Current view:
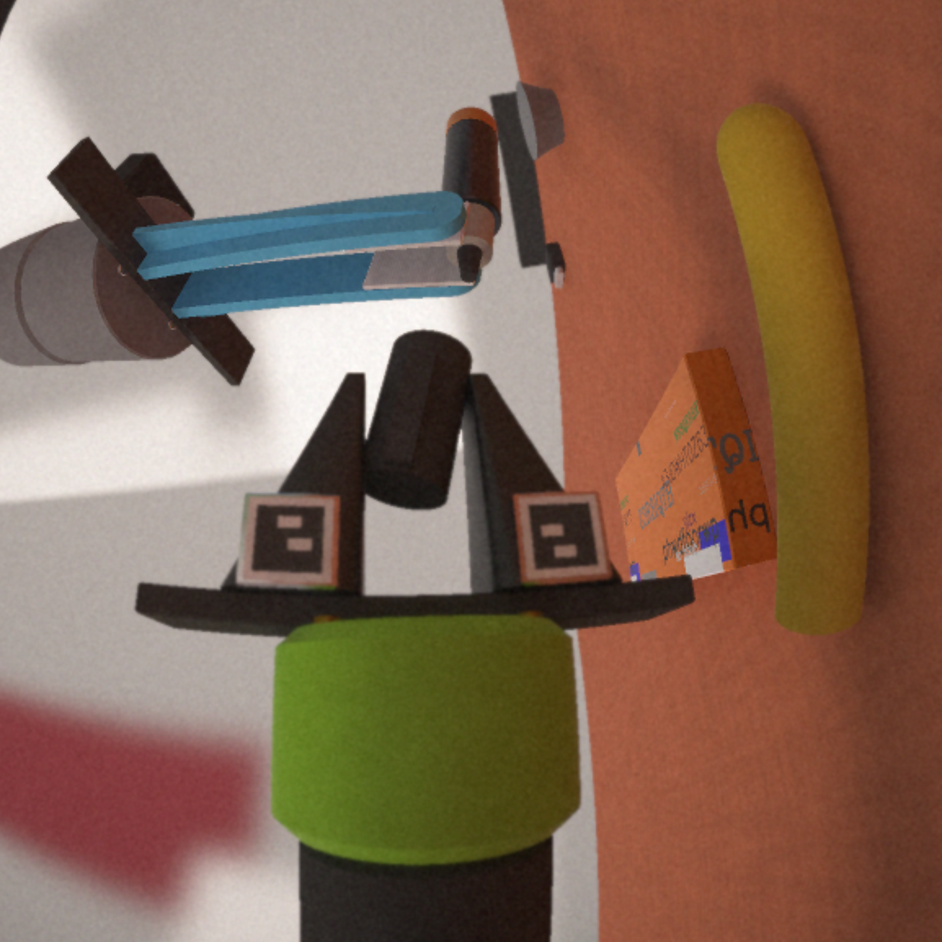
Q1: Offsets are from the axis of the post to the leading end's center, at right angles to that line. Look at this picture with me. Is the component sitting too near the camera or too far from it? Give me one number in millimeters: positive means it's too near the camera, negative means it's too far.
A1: +1.0 mm
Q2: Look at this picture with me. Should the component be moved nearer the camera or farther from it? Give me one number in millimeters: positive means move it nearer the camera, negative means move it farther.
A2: -1.0 mm
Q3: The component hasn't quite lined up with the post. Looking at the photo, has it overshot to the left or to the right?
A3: It has overshot to the left.
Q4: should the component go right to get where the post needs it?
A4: yes
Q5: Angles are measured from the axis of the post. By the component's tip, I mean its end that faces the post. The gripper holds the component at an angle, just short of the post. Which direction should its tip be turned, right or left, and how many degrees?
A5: Left, 5.7 degrees
